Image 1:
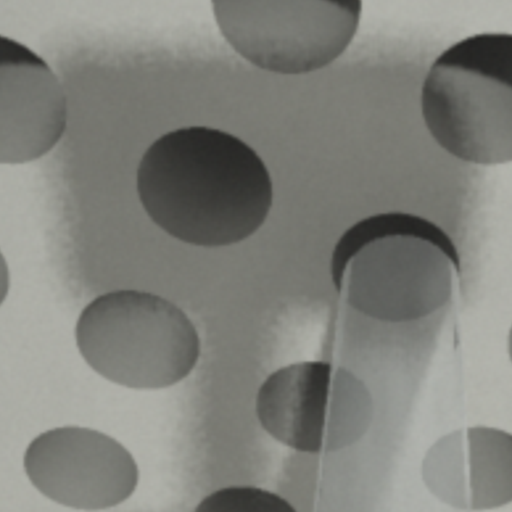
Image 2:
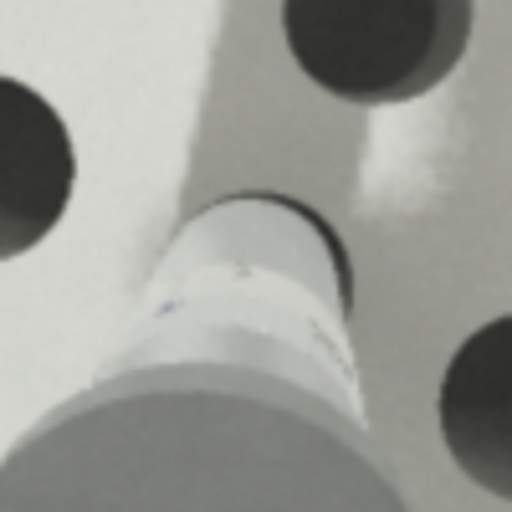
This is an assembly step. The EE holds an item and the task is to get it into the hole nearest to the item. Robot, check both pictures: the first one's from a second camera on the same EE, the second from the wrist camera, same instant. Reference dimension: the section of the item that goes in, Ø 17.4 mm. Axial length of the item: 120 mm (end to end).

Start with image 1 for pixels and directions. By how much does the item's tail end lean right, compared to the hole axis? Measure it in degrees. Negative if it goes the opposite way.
0

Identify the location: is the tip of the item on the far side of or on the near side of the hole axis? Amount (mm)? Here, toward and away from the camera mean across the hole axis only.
far side, 0.5 mm

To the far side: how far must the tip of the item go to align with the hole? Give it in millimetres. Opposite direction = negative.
-0.5
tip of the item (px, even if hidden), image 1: (400, 282)
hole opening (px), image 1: (395, 268)
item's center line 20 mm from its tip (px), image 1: (397, 364)
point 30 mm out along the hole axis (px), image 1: (390, 396)
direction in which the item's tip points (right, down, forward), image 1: [0.00, -0.52, 0.85]
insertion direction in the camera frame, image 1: [0.00, -0.52, 0.85]
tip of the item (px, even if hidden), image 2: (248, 286)
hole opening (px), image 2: (257, 287)
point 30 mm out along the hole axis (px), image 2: (251, 330)
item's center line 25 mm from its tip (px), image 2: (242, 321)
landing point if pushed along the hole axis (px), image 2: (248, 283)
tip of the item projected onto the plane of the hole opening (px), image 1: (401, 271)

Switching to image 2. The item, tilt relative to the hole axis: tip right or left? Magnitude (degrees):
0°
